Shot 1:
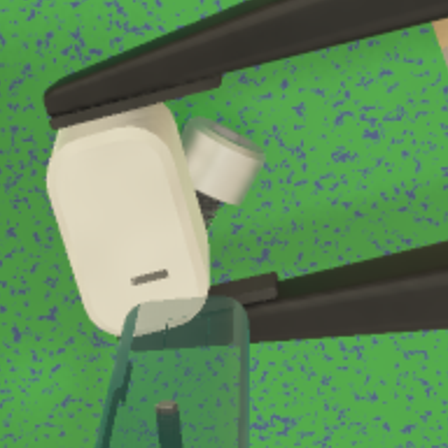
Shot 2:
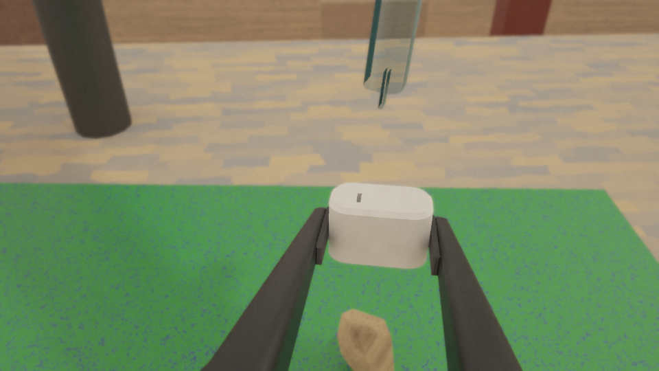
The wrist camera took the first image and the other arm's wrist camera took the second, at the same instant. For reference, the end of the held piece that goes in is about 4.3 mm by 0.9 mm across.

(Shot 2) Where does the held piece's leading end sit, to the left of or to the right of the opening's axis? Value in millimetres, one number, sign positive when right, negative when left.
4.0
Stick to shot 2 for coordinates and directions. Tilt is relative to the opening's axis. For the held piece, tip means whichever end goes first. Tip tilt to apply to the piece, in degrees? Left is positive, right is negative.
-5°
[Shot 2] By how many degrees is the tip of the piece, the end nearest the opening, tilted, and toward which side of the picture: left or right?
5° to the left
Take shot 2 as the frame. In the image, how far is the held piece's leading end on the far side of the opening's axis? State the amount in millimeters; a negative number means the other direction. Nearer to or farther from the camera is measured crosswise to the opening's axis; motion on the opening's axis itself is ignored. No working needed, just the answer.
-6.4
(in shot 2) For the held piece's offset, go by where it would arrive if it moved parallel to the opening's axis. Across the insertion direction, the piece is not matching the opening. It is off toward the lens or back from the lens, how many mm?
Toward the lens, 6.4 mm.
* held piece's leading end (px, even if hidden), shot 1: (188, 320)
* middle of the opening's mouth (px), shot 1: (149, 277)
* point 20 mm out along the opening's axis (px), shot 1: (143, 344)
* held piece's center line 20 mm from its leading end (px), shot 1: (180, 386)
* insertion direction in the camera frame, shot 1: [0.13, -0.43, 0.89]
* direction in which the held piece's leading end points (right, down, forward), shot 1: [0.16, -0.35, 0.92]
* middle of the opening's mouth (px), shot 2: (359, 197)
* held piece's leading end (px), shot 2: (381, 106)
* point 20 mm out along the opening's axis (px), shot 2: (362, 123)
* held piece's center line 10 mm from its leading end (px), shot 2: (389, 60)
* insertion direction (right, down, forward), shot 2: [-0.01, 0.87, 0.49]
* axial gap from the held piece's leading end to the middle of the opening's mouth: 26.8 mm
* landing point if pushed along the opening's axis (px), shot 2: (374, 212)
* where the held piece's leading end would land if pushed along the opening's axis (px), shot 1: (191, 232)
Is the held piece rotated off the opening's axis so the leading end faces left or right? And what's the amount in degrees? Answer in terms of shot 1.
2 deg right
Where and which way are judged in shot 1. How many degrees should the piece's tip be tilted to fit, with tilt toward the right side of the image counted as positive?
-2°
